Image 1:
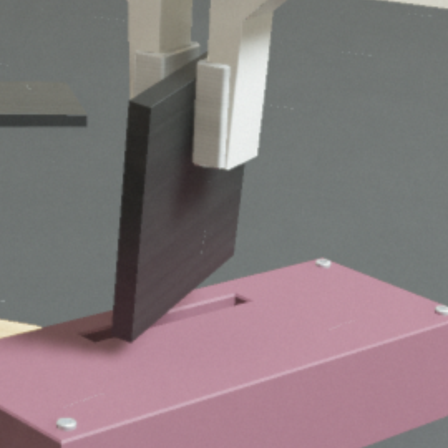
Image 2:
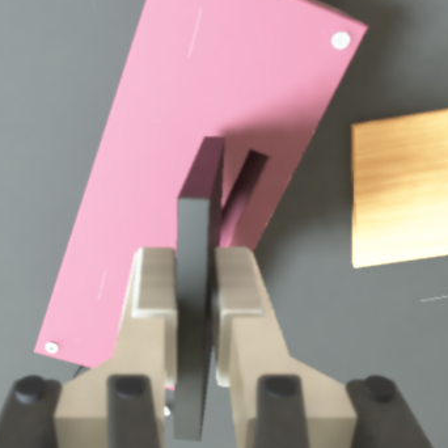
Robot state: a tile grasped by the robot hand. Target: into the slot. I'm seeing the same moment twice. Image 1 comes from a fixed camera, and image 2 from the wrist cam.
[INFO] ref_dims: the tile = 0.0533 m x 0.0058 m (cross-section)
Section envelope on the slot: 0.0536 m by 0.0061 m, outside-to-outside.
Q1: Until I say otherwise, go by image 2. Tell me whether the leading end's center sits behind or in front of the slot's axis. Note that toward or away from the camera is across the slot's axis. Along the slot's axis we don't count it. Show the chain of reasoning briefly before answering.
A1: Image 2: leading end at (211, 226), slot at (224, 228)
Image 1: leading end at (175, 293), slot at (168, 316)
Let g be the gap along the axis, d the offset away from image 2's camera, and s the offset to the right in image 2
s ≈ -3.8 mm
In image 2 it looks -1.4 mm out along the axis: 0.48 g + 0.88 d + 0.02 s = -1.4
In image 1 it looks 5.9 mm out along the axis: 0.93 g + 0.34 d + 0.12 s = 5.9
Solving: g = 9.2 mm, d = -6.5 mm
=> in front
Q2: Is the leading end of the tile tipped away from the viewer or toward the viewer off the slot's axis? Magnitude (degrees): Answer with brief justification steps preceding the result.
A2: Leading end at (211, 226)
50 mm back along its center line: (195, 300)
If it were straight, that would be at (223, 332)
The difference has a component of 32.6 px toward the viewer
At about 3.67 px/mm, that's 32.6 / 3.67 = 8.9 mm
Its back end leans asin(8.9 / 50) = 10° that way, so its leading end points away from the viewer
=> away, 10°
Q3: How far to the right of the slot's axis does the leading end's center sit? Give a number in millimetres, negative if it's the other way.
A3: -3.8
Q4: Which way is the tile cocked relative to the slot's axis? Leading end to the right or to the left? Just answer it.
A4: right
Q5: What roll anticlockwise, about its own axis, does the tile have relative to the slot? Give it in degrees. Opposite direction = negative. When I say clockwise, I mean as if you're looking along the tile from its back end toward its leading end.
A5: 20
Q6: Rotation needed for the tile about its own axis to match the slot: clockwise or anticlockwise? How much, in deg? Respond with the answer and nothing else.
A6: clockwise, 20°
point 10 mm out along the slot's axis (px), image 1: (170, 280)
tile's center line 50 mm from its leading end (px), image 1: (192, 116)
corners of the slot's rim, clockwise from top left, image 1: (79, 333), (235, 294), (250, 300), (94, 341)
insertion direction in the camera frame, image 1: [-0.08, 0.93, 0.36]
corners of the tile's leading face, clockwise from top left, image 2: (204, 135), (225, 136), (217, 307), (199, 306)
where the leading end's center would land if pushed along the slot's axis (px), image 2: (209, 212)
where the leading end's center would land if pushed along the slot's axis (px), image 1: (173, 326)
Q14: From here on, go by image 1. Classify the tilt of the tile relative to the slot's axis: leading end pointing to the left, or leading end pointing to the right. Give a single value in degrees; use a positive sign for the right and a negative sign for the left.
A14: -2
